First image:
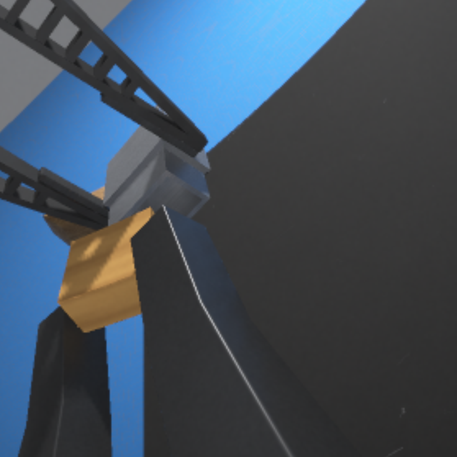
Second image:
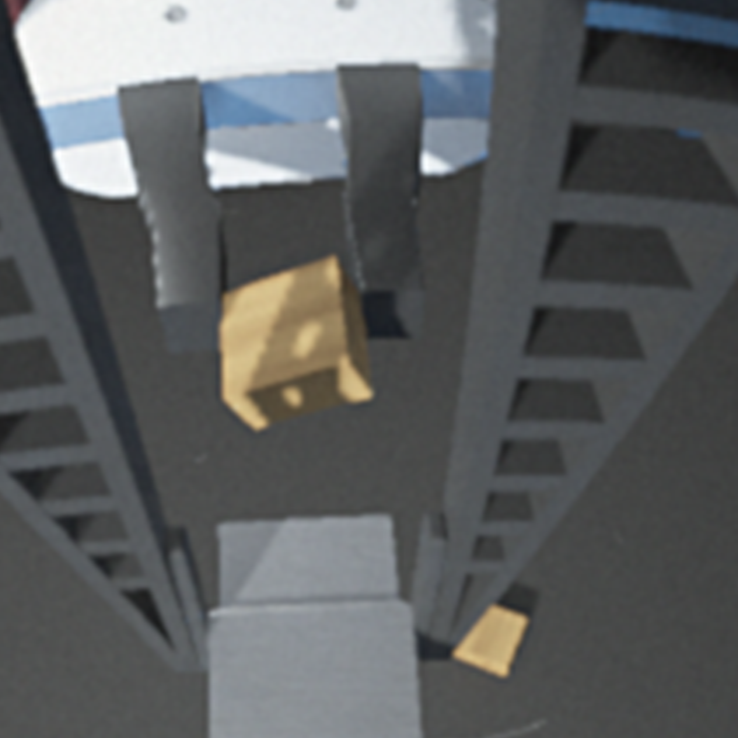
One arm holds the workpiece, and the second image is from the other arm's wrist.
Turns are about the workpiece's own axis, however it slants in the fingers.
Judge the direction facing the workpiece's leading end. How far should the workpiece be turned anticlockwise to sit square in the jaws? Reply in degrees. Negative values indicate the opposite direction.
-23
